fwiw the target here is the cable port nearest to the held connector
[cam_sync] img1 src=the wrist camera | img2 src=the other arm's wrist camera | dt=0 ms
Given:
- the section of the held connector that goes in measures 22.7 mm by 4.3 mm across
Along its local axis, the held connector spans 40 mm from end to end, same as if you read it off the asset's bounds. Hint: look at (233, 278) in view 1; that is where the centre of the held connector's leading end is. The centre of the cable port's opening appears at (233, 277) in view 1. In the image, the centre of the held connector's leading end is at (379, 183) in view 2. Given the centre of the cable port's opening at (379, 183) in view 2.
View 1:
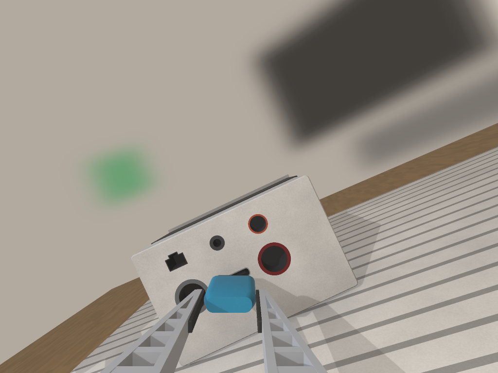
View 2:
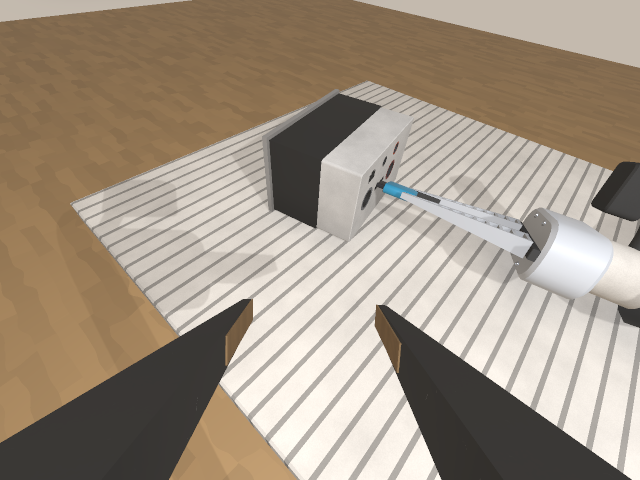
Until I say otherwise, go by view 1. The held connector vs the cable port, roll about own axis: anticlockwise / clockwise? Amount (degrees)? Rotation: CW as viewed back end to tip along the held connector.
clockwise, 25°

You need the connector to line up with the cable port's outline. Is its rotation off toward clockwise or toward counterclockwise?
It's off toward clockwise.

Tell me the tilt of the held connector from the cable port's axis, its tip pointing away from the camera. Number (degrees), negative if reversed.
0

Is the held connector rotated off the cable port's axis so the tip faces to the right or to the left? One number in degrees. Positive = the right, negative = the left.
0

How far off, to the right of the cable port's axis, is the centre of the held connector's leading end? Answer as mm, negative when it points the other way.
0

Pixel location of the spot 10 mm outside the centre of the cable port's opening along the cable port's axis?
(232, 283)

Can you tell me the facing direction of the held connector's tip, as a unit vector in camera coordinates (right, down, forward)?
[0.00, 0.00, 1.00]

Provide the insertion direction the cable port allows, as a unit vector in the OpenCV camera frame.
[0.00, 0.00, 1.00]

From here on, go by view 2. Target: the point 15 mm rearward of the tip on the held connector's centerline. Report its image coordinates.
(392, 188)

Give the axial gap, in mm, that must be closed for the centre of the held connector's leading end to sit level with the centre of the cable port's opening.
0 mm

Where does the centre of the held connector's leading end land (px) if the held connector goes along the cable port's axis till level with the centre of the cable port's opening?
(379, 183)

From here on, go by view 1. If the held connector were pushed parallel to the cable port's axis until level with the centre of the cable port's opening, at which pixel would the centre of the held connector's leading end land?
(233, 278)

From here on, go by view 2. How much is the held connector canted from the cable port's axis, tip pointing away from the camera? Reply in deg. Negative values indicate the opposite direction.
0

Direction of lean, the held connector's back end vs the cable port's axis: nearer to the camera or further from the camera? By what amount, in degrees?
0°
